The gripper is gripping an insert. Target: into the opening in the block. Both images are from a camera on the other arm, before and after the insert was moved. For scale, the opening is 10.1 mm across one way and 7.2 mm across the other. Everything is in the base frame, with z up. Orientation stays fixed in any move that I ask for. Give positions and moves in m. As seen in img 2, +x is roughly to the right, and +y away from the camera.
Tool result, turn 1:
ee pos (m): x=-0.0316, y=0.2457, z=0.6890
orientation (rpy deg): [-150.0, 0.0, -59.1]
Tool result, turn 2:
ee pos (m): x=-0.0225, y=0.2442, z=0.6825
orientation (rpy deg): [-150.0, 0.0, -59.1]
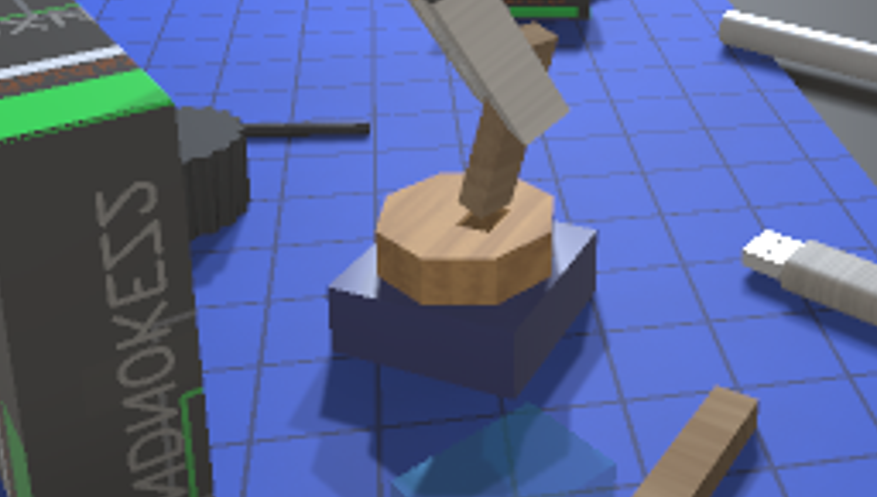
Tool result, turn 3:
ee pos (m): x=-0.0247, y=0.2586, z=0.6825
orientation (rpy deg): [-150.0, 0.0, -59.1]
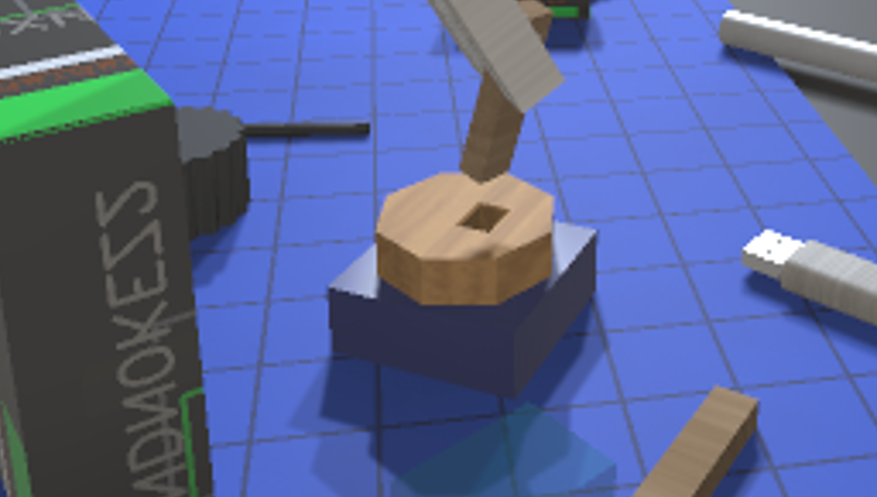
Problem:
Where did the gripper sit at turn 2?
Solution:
x=-0.0225, y=0.2442, z=0.6825
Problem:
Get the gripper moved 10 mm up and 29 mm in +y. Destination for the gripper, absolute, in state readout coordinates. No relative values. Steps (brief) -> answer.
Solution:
Now at x=-0.0247, y=0.2586, z=0.6825
Move by x=0.0000, y=0.0290, z=0.0100
x: -0.0247 + 0.0000 = -0.0247
y: 0.2586 + 0.0290 = 0.2876
z: 0.6825 + 0.0100 = 0.6925
Answer: x=-0.0247, y=0.2876, z=0.6925
